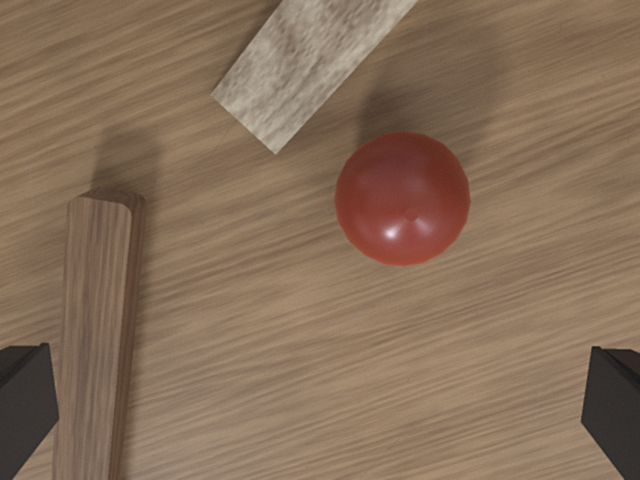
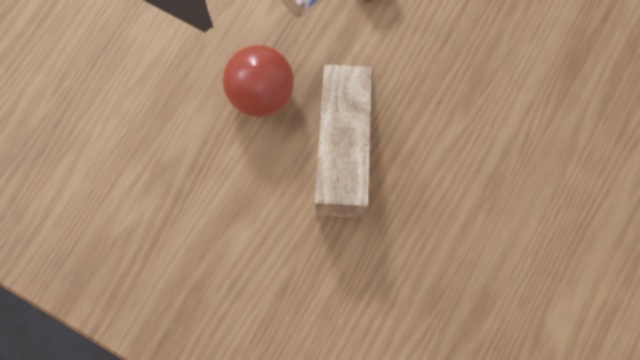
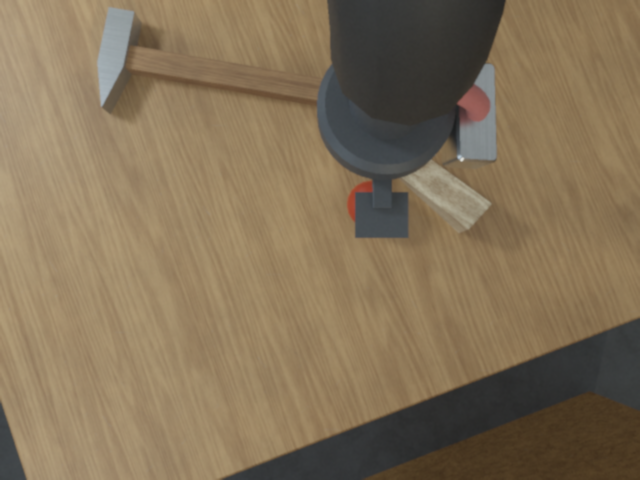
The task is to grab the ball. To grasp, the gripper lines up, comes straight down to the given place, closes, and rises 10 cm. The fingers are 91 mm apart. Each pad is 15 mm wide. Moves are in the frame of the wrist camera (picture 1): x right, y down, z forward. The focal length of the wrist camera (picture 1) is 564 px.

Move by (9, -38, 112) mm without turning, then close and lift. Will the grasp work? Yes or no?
Yes

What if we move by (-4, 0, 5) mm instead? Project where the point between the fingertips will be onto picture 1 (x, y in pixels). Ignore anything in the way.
(297, 375)
